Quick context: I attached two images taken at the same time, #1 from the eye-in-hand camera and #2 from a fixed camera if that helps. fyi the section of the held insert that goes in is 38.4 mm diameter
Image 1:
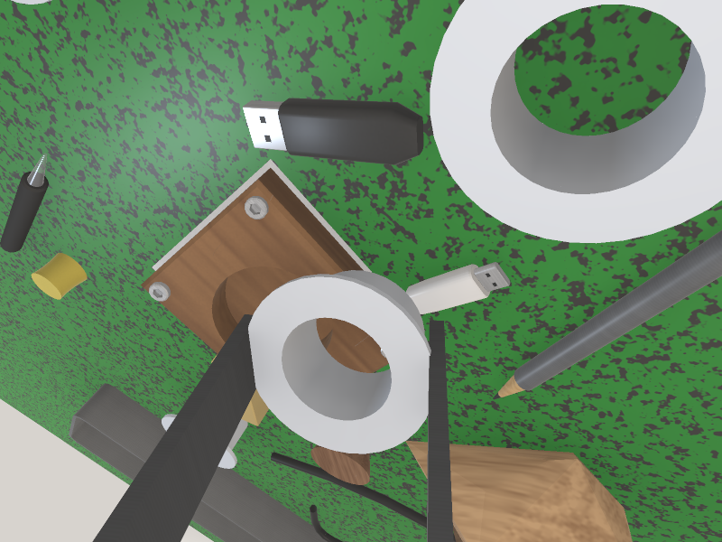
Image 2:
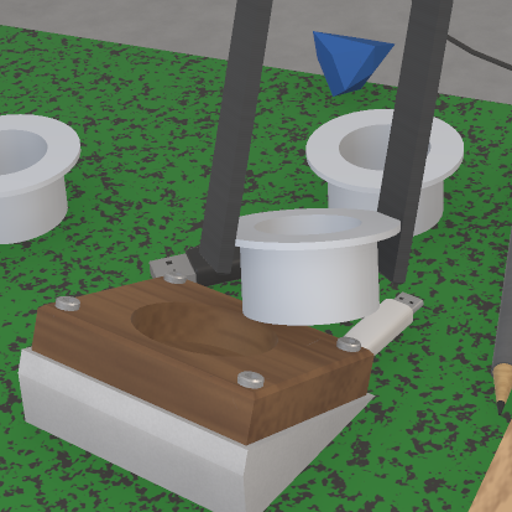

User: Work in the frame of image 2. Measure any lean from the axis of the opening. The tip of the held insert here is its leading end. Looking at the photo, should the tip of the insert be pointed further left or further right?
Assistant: It should be pointed further left.
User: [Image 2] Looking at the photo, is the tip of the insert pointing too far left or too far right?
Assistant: It's pointing too far right.
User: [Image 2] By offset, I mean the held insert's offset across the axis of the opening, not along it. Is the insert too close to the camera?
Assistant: No.
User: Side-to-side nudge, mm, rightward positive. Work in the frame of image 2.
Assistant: -27.9 mm
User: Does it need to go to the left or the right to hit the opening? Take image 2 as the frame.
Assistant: left
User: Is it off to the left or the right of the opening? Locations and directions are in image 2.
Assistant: right
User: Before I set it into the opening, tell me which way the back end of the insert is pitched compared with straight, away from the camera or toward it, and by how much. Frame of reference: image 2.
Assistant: Away from the camera by 4°
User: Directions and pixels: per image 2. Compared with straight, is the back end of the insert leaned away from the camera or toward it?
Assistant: Away from the camera
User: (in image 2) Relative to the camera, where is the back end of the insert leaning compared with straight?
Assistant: Away from the camera
